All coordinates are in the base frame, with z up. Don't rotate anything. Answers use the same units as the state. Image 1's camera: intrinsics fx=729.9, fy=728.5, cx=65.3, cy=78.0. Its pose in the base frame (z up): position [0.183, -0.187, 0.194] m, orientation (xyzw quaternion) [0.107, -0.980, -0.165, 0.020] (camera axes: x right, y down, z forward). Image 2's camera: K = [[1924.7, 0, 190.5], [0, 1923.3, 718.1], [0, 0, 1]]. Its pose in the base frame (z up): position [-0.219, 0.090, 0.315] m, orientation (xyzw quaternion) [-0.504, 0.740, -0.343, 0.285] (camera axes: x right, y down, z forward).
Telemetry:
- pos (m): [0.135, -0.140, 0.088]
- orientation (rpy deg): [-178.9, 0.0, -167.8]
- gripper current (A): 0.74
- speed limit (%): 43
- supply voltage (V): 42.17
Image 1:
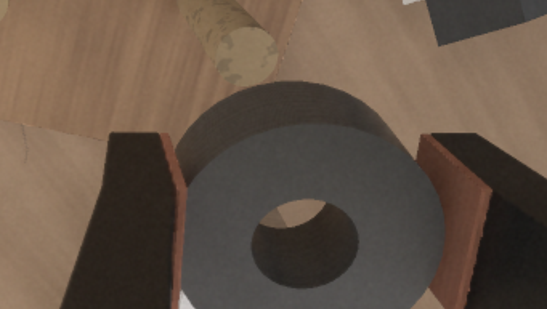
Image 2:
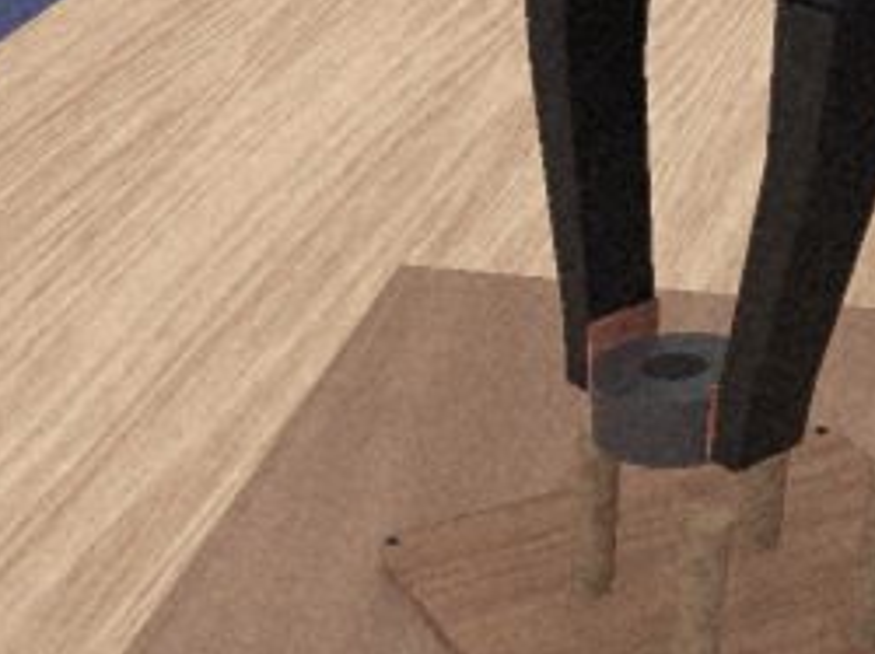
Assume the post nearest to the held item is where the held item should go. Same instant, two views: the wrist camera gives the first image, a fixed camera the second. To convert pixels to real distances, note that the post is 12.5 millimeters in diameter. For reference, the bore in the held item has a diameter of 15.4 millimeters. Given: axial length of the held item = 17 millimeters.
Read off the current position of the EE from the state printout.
[0.135, -0.140, 0.088]
